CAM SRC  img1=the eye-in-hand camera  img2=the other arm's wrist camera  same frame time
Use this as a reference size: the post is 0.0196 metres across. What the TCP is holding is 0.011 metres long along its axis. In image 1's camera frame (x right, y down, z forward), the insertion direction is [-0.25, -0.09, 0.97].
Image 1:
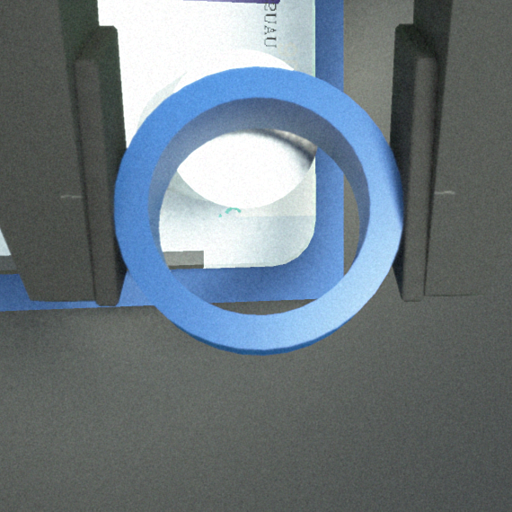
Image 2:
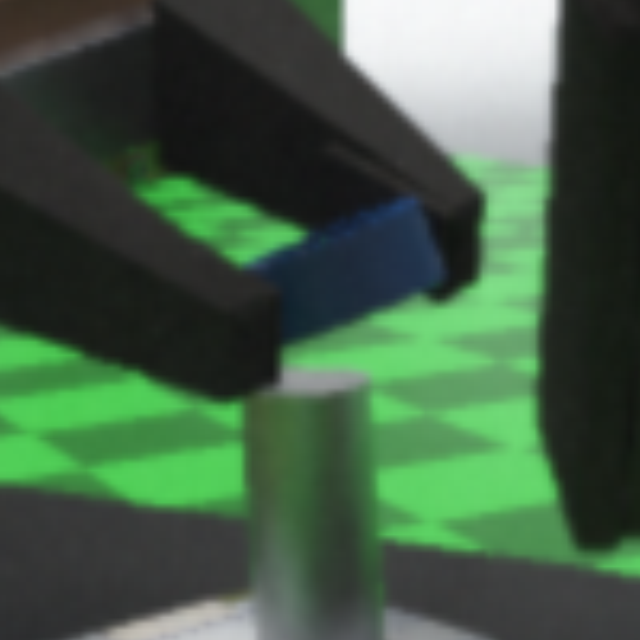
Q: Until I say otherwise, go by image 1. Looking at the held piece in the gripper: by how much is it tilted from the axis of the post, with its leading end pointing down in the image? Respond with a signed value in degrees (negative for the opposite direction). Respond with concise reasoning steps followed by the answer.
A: Leading end at (259, 224)
10 mm back along its center line: (259, 207)
If it were straight, that would be at (279, 230)
The difference has a component of 23.2 px up in the image
At about 9.53 px/mm, that's 23.2 / 9.53 = 2.4 mm
Its back end leans asin(2.4 / 10) = 14° that way, so its leading end points down in the image
=> 14
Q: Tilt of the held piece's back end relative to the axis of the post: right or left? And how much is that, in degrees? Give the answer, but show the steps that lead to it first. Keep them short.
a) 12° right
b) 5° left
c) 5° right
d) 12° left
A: Leading end at (259, 224)
10 mm back along its center line: (259, 207)
If it were straight, that would be at (279, 230)
The difference has a component of 18.9 px left
At about 9.31 px/mm, that's 18.9 / 9.31 = 2.0 mm
Its back end leans asin(2.0 / 10) = 12° that way, so its leading end points right
=> d
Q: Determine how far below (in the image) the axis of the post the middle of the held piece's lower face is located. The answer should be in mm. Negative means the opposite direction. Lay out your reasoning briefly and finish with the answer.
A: Leading end at (259, 224), post at (244, 129)
Gap along the axis ≈ 10.9 mm
Pushed straight on, it lands at (241, 219)
Its miss has a component of 90.5 px down in the image
Scale that way ≈ 8.02 px/mm
Offset = 90.5 / 8.02 = 11.3 mm
=> 11.3
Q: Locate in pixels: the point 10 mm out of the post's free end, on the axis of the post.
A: (260, 126)
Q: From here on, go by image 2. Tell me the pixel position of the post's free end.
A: (304, 380)
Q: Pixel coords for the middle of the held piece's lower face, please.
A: (346, 315)
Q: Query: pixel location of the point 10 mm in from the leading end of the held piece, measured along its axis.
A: (320, 248)
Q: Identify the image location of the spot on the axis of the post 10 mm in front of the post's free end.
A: (299, 313)
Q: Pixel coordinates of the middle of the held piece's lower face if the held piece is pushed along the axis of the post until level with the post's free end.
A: (350, 390)
